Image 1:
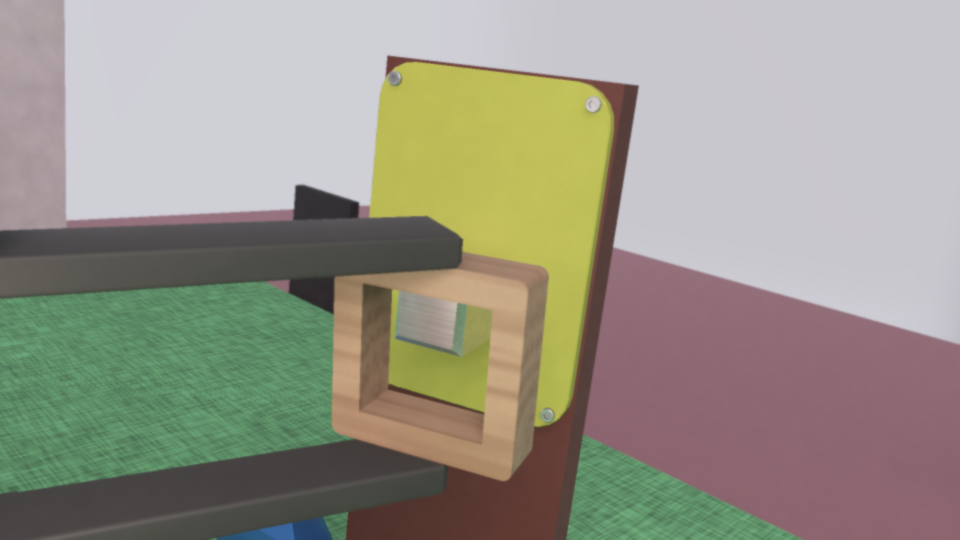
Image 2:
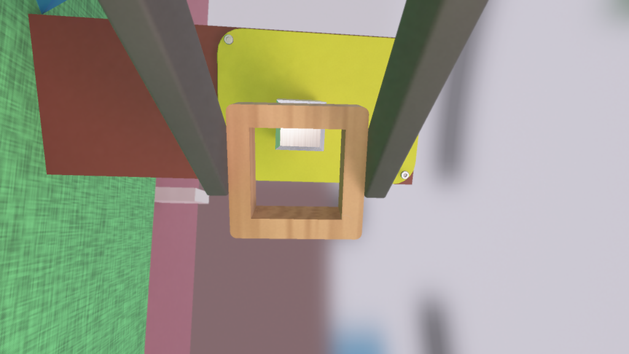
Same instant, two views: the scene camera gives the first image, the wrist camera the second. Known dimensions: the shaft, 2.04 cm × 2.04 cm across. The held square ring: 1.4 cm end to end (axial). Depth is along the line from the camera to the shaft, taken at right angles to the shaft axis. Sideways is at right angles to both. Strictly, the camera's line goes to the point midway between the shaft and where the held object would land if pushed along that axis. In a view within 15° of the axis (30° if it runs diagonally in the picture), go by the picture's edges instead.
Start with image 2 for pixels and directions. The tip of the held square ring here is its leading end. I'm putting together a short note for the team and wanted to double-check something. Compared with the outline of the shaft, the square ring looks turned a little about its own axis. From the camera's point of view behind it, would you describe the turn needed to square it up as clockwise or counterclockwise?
Clockwise
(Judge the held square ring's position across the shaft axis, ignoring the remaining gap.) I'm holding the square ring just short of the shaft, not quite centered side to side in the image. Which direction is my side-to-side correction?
Rightward.
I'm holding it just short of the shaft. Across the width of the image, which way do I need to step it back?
To the right.
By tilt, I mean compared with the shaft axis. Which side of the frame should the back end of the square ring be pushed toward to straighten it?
Right
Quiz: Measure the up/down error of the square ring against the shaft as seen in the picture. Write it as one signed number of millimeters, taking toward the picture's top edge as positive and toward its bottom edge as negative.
-14 mm
